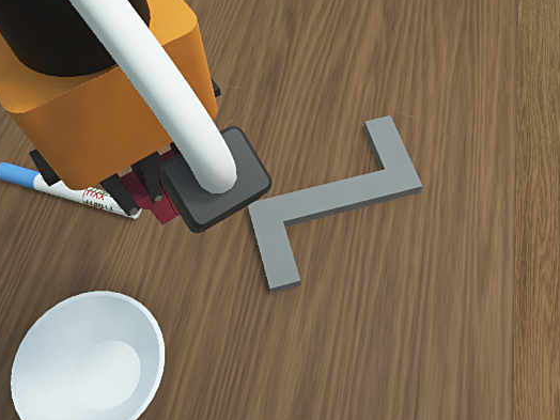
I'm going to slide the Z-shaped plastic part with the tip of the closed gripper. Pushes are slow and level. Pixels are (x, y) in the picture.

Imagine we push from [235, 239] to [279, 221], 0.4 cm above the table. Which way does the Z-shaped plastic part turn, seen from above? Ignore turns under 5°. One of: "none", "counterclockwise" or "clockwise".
none

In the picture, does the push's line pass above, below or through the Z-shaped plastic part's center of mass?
Through it

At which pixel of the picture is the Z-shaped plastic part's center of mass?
[334, 197]
